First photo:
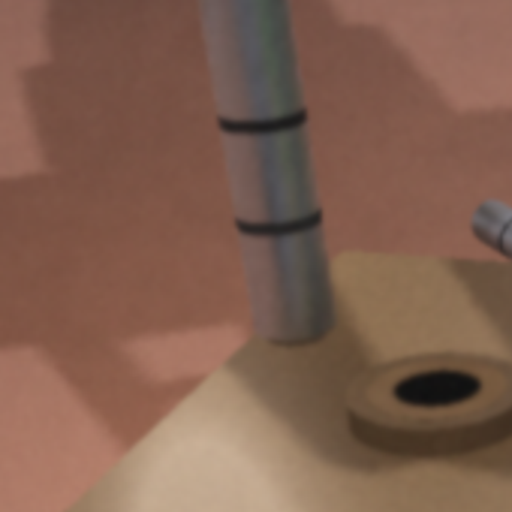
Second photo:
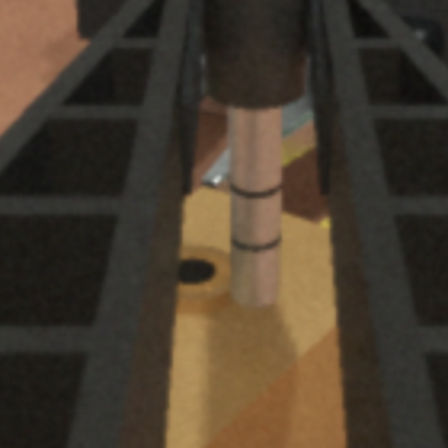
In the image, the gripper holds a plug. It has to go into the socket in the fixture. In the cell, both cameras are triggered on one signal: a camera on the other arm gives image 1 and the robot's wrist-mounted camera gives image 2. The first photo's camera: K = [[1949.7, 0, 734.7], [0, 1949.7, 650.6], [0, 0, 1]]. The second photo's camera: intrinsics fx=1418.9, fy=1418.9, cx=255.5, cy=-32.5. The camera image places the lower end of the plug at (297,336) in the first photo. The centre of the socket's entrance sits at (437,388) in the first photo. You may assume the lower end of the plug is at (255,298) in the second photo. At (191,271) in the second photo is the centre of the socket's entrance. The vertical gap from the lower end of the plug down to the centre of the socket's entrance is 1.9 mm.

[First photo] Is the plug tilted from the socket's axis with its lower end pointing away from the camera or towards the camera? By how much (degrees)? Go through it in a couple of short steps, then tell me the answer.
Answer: If it were straight, the plug would be seen about 67° from end-on
It's seen about 70° from end-on
Its rear end leans 70 - 67 = 3° away from the camera, so its lower end points towards the camera
Final answer: 3° towards
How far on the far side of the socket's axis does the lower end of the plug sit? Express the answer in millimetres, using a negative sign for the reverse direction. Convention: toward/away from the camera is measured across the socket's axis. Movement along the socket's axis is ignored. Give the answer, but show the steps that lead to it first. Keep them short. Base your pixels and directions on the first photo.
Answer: The first photo: lower end at (297,336), socket at (437,388)
The second photo: lower end at (255,298), socket at (191,271)
Let g be the gap along the axis, d the offset away from the first photo's camera, and s the offset to the right in the first photo
s ≈ -9.8 mm
In the first photo it looks 4.9 mm out along the axis: 0.91 g + 0.42 d + 0.02 s = 4.9
In the second photo it looks -3.6 mm out along the axis: 0.85 g - 0.51 d + 0.11 s = -3.6
Solving: g = 1.9 mm, d = 8.1 mm
Final answer: 8.1
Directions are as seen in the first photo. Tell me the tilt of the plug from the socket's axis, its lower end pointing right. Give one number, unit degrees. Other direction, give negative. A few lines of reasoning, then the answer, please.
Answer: Lower end at (297,336)
20 mm back along its center line: (255,73)
If it were straight, that would be at (258,76)
The difference has a component of 2.5 px left
At about 14.26 px/mm, that's 2.5 / 14.26 = 0.2 mm
Its rear end leans asin(0.2 / 20) = 1° that way, so its lower end points right
Final answer: 1
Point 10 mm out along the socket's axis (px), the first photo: (423,262)
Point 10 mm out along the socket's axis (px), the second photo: (190,205)
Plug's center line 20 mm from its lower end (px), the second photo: (255,160)
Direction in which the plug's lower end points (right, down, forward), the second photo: [0.00, 0.93, 0.38]
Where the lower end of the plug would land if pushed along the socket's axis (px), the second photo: (255,311)
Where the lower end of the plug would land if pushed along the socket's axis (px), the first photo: (301,359)
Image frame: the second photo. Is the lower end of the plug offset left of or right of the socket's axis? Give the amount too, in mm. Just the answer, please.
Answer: 8.2 mm right
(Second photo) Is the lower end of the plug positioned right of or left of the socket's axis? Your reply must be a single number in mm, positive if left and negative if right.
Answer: -8.2
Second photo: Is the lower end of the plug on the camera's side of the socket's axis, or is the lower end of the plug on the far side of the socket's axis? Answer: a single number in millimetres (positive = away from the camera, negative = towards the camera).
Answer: -9.7
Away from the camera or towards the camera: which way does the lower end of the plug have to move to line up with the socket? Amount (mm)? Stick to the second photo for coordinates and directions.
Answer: 9.7 mm away
